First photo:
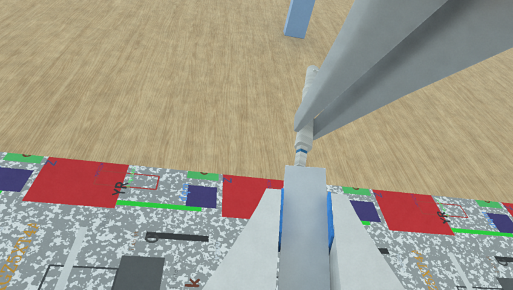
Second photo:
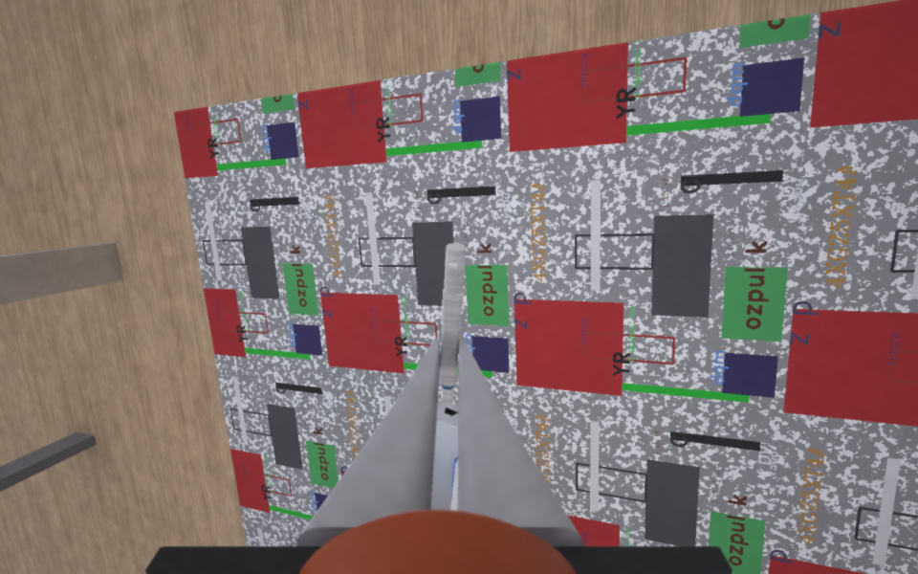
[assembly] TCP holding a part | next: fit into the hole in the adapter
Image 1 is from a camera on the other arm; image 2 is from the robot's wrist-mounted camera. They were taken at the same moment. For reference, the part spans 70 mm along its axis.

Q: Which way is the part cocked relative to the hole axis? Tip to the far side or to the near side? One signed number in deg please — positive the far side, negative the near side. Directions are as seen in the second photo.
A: +2
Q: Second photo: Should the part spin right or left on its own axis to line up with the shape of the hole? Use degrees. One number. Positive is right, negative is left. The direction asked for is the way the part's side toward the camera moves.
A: -24
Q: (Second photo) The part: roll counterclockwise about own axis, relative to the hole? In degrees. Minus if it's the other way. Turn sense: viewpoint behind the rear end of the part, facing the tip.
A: +24
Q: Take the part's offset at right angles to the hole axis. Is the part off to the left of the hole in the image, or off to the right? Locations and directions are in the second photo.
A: It's off to the left.
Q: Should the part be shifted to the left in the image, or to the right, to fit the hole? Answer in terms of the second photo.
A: It should be shifted to the right.
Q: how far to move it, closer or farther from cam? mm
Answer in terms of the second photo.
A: closer, 1.4 mm
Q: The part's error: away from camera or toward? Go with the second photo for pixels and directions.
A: Away from the camera.
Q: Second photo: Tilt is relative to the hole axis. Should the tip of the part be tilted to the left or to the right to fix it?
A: The tip should be tilted to the right.
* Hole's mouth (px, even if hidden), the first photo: (305, 175)
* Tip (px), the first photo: (300, 166)
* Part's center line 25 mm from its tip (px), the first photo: (305, 126)
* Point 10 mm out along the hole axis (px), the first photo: (305, 156)
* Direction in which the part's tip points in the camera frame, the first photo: [-0.18, 0.75, -0.64]
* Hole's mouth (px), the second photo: (450, 412)
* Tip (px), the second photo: (446, 401)
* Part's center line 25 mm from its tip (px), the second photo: (449, 352)
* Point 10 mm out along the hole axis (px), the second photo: (449, 392)
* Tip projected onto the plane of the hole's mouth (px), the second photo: (446, 410)
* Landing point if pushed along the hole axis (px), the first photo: (300, 175)
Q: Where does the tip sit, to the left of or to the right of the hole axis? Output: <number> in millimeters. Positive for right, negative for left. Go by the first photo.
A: -1.9
